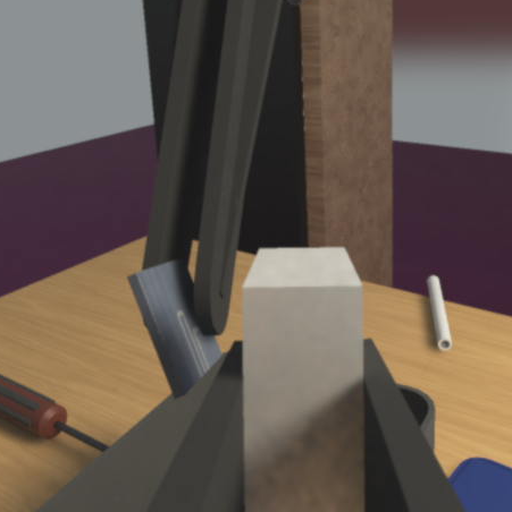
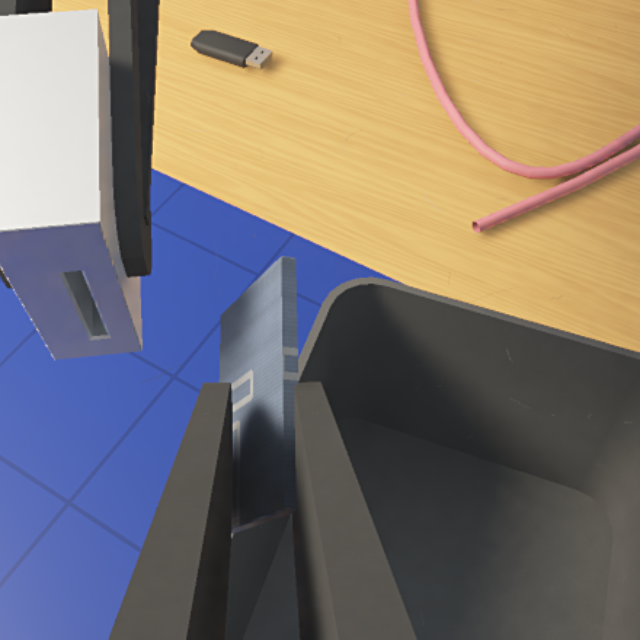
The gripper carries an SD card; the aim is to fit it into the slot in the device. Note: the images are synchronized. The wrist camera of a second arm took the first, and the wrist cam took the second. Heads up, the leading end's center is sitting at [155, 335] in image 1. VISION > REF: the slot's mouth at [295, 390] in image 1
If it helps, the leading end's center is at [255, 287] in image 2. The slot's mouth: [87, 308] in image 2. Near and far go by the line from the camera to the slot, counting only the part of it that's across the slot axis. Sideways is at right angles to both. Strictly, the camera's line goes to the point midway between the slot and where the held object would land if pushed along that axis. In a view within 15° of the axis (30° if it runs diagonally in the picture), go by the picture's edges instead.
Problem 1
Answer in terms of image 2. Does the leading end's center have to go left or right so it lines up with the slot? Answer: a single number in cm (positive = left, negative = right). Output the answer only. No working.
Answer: 2.5

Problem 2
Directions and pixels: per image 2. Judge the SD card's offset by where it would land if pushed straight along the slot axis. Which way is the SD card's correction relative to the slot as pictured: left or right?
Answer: Left

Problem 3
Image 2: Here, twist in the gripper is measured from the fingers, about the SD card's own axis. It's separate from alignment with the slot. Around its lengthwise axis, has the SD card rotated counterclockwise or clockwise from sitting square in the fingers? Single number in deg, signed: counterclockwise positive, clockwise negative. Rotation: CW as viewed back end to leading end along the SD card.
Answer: -22

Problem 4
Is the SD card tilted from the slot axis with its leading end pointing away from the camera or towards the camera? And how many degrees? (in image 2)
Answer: Towards, 4°

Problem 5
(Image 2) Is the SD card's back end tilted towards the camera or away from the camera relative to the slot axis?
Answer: Away

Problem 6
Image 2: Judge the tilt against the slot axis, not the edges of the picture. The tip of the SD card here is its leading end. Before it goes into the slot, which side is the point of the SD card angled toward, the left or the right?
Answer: It's angled toward the right.

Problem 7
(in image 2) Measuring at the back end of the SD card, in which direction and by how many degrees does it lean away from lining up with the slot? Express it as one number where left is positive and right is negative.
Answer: +5°

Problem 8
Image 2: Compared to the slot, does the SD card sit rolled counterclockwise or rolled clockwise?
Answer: Clockwise

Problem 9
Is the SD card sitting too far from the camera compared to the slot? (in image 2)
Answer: No

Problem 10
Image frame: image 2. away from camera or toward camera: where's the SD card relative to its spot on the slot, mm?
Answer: toward camera, 11 mm

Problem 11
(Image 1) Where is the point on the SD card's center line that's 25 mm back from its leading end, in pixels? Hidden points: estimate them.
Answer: [190, 312]

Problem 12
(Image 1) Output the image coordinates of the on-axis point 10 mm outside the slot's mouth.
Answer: [295, 373]

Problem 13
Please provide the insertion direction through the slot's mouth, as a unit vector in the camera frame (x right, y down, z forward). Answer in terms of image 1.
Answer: [0.02, 0.02, -1.00]

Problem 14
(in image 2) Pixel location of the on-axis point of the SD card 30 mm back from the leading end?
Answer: [254, 507]

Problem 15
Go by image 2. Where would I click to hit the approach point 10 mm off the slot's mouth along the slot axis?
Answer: [87, 370]

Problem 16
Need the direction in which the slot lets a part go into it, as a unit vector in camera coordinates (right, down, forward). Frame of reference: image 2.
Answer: [-0.11, -0.86, 0.50]

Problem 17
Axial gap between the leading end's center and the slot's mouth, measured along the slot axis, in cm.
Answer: 0.4 cm

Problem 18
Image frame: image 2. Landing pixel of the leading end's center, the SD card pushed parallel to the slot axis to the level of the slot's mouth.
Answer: [253, 264]

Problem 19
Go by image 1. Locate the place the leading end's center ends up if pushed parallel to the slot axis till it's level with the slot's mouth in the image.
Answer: [151, 341]

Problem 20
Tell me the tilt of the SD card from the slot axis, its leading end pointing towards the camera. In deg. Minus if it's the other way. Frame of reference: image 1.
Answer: 1
